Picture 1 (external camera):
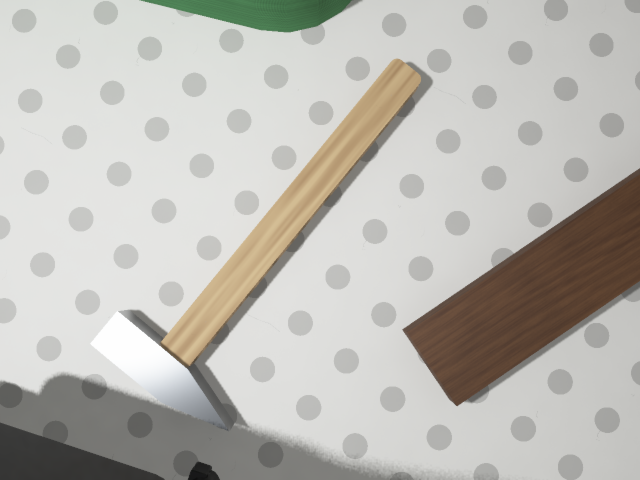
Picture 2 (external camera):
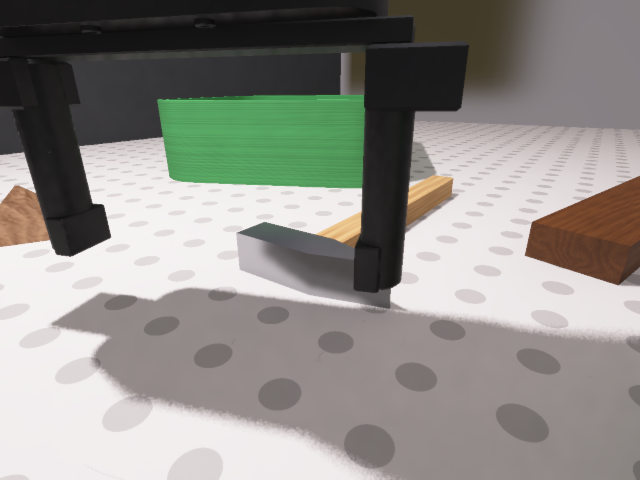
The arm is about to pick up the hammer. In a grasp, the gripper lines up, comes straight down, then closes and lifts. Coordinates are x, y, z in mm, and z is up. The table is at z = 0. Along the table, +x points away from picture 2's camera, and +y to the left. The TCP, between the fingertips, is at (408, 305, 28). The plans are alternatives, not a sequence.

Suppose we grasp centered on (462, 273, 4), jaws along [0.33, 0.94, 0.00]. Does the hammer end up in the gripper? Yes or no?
Yes

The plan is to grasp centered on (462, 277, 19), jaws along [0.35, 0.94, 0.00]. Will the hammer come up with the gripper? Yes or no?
No

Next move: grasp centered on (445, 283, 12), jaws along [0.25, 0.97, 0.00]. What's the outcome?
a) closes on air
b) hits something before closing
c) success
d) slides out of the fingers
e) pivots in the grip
c

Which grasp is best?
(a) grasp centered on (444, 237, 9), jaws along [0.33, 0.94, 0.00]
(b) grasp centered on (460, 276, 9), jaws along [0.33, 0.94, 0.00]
(b)

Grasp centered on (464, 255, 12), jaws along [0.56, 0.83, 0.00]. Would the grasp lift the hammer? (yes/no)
yes

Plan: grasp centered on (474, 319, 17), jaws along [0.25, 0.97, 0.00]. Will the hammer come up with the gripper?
No.
